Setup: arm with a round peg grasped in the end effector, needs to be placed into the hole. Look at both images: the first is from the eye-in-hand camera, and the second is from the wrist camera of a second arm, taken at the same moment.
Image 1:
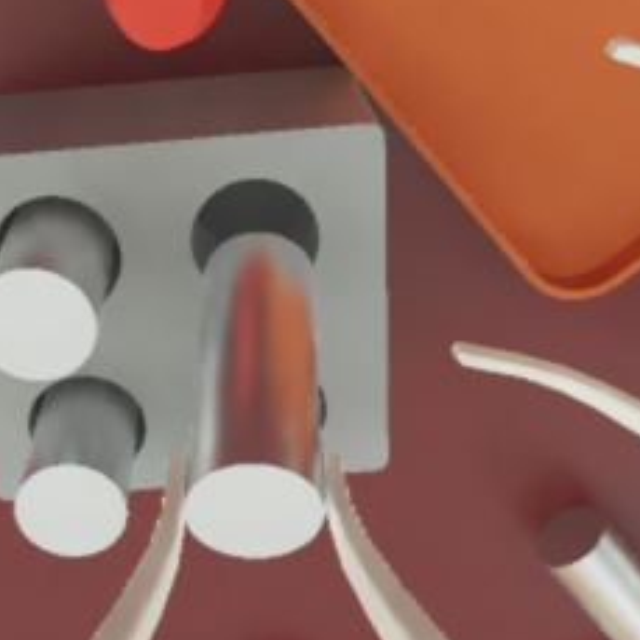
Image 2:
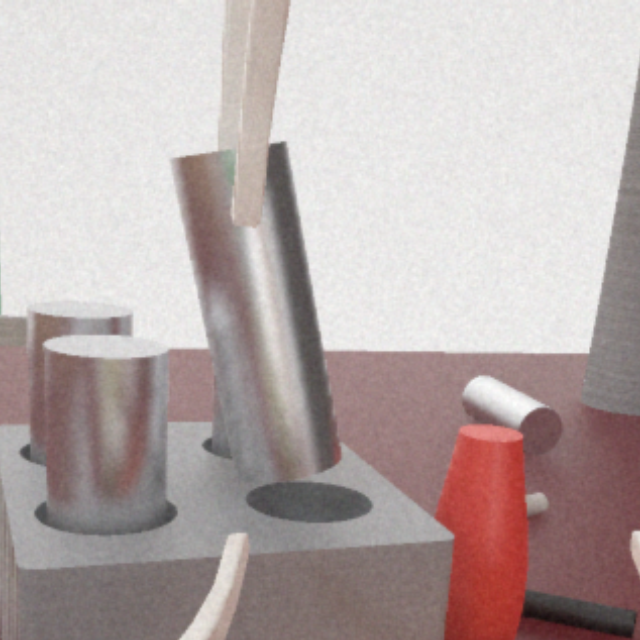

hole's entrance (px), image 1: [255, 241]
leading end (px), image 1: [258, 279]
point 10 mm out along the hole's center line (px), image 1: [256, 258]
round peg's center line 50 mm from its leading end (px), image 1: [255, 439]
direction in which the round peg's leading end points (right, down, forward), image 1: [0.03, -0.68, 0.73]
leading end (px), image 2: [289, 464]
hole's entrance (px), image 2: [309, 501]
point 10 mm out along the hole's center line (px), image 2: [312, 459]
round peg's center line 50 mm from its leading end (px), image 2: [245, 238]
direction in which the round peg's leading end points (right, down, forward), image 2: [0.14, 0.94, 0.32]
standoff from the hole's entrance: 9 mm
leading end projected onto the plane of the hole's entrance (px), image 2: [287, 502]
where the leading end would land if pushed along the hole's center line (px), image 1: [257, 263]
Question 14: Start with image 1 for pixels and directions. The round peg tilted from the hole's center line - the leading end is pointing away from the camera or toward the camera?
toward
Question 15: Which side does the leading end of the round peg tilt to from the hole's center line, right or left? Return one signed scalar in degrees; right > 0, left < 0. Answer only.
4
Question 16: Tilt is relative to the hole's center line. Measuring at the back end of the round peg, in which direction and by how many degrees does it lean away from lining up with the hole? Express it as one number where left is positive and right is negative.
+4°
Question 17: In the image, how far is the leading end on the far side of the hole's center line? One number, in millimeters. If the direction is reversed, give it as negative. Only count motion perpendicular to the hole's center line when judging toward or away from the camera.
5
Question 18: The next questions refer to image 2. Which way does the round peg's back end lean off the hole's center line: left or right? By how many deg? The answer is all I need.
left, 13°
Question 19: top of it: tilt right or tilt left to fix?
right
